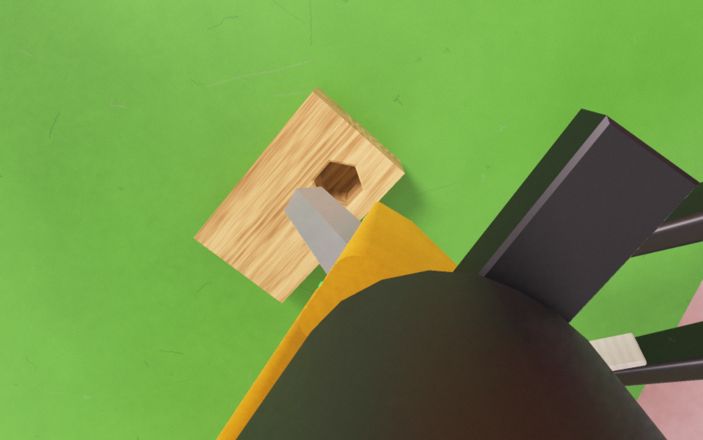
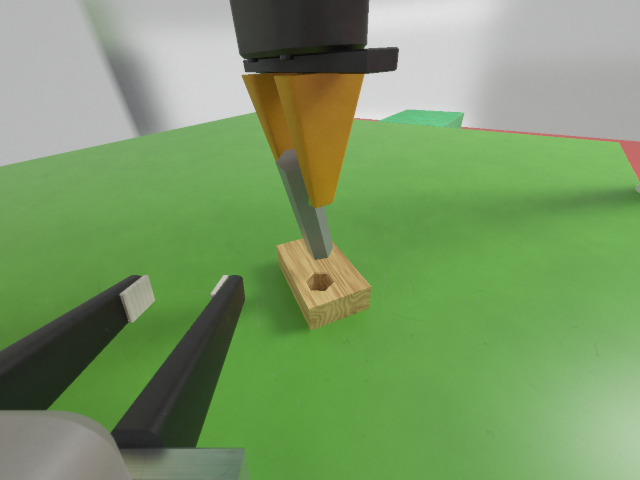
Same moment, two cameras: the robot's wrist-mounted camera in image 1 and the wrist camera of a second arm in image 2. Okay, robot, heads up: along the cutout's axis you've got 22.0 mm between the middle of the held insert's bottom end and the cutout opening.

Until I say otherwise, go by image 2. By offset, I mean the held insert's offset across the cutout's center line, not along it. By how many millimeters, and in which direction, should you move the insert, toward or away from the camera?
10.2 mm toward the camera
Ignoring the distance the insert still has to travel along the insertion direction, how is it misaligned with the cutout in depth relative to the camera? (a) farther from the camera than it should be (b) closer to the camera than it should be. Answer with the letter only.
a
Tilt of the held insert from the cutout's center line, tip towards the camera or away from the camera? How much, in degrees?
Away, 19°
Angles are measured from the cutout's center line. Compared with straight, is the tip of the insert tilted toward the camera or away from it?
The tip is tilted 19° away from the camera.
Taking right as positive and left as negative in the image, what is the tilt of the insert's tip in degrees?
8°
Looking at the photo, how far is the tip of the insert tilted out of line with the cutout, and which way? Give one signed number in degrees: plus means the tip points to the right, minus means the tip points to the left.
8°
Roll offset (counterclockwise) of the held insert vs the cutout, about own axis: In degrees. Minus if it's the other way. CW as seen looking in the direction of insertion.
9
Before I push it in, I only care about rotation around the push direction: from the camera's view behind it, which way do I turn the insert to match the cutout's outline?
Clockwise
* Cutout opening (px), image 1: (338, 185)
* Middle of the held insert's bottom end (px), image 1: (309, 208)
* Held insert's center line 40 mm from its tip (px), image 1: (342, 247)
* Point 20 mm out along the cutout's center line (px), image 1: (336, 200)
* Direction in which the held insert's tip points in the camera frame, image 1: [-0.33, -0.31, 0.89]
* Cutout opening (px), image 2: (319, 281)
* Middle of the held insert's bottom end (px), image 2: (320, 249)
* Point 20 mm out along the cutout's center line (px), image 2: (317, 260)
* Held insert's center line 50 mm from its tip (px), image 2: (306, 202)
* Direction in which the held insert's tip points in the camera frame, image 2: [0.17, 0.57, 0.80]
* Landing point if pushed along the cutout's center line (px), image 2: (321, 272)
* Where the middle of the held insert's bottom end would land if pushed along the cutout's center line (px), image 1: (314, 191)
